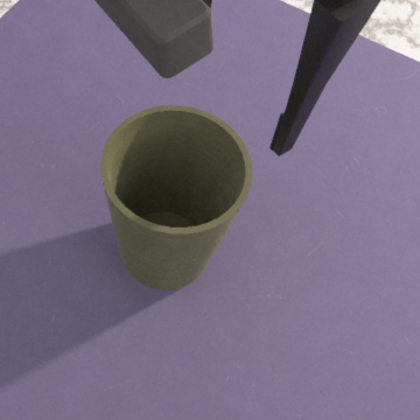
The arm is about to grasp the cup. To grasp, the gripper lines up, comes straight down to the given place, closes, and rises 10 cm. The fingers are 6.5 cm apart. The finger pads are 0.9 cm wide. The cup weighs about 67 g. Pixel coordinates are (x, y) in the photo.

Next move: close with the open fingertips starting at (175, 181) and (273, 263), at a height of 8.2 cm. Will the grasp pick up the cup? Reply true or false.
true
